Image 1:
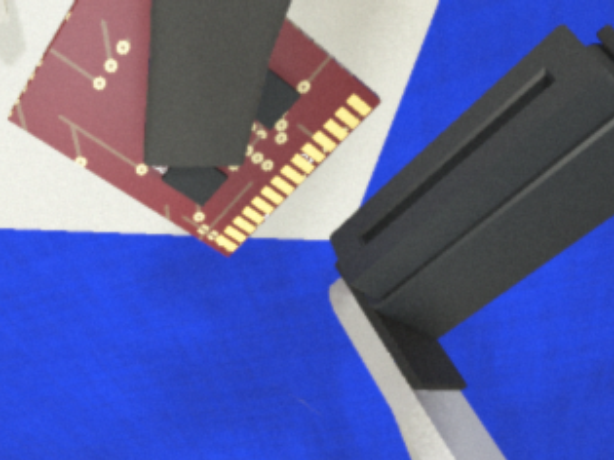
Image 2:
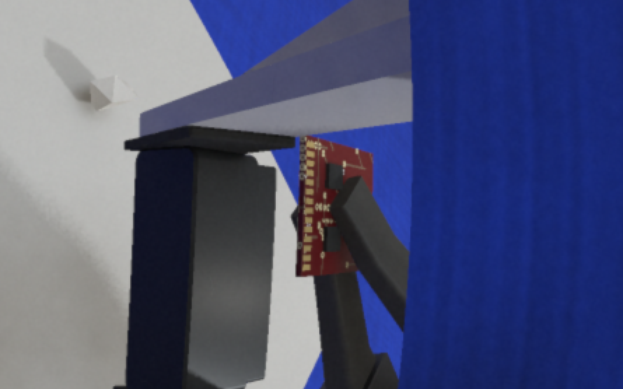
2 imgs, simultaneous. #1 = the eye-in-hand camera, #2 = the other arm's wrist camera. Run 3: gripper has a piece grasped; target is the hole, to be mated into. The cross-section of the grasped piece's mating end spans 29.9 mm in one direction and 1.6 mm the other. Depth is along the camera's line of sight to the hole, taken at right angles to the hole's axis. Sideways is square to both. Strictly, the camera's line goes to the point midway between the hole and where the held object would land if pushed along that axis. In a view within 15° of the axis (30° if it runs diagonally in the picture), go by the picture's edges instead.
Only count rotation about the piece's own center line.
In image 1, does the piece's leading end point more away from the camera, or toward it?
away
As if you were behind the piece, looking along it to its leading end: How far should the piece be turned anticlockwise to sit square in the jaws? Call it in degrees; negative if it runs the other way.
-11
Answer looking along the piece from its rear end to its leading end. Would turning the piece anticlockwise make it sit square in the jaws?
no
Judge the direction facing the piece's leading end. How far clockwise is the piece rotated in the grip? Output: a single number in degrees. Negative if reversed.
11
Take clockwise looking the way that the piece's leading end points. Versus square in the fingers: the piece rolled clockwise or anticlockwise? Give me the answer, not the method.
anticlockwise
